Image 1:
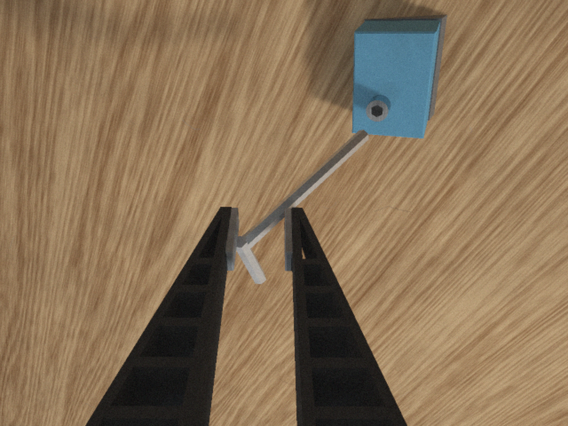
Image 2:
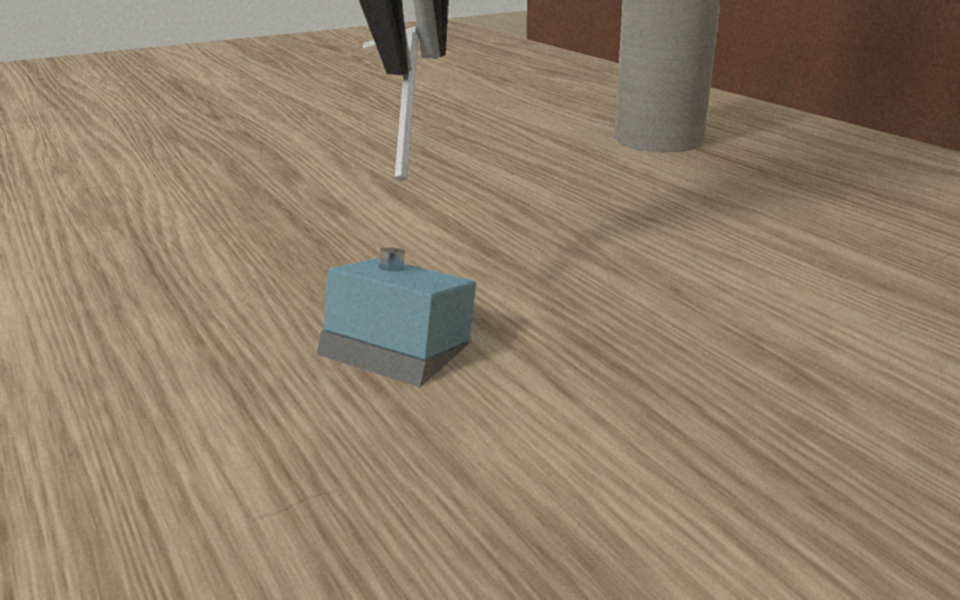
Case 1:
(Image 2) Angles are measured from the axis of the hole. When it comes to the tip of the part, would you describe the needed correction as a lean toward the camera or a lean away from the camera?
Away

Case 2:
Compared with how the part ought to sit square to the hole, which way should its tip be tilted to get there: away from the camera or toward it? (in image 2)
Away from the camera

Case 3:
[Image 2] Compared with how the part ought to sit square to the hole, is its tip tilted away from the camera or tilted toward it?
Toward it
